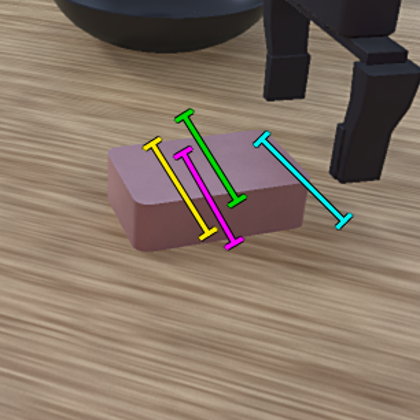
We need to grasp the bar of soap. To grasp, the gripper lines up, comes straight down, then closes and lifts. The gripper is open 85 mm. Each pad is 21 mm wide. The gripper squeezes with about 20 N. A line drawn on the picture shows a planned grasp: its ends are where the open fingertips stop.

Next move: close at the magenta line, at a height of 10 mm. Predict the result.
It's held firmly, and lifts cleanly.
